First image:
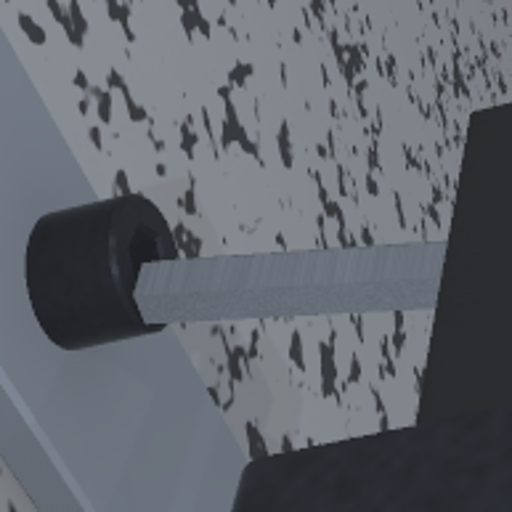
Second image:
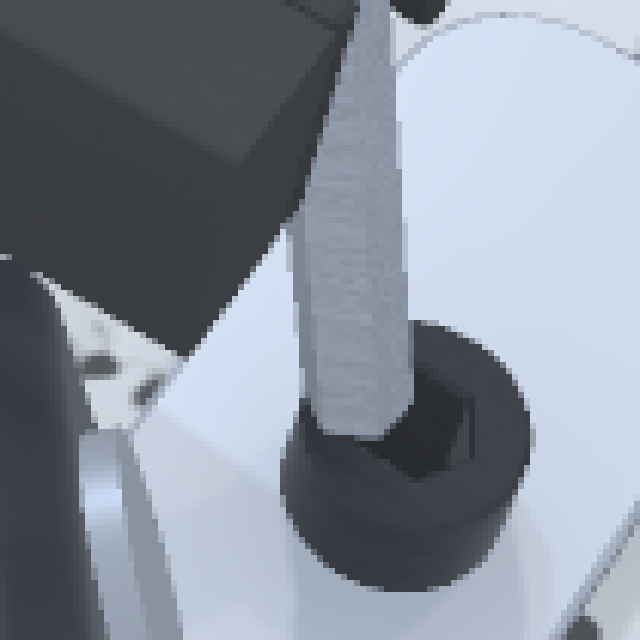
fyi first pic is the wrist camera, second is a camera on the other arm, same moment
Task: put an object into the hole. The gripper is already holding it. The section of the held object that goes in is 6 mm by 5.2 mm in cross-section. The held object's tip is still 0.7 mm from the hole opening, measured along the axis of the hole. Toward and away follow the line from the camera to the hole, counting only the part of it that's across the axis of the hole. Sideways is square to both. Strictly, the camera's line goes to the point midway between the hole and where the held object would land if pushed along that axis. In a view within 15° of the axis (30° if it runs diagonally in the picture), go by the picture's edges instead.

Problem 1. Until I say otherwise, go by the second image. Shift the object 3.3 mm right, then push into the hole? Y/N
No. Tilt the object's tail end 12° right, pivoting on its tip. Turn it 23° clockwise, as seen from its tail end. Then make that move, and push it straight in.
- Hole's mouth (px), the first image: (149, 261)
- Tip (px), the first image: (151, 292)
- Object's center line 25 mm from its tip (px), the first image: (411, 275)
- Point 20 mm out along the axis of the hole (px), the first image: (360, 212)
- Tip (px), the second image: (358, 396)
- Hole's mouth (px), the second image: (417, 421)
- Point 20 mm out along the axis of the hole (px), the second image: (479, 250)
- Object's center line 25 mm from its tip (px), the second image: (338, 134)
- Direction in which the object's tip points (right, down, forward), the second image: [0.14, 0.66, 0.74]
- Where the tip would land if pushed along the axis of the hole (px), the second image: (356, 402)
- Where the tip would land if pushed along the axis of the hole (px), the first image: (144, 293)
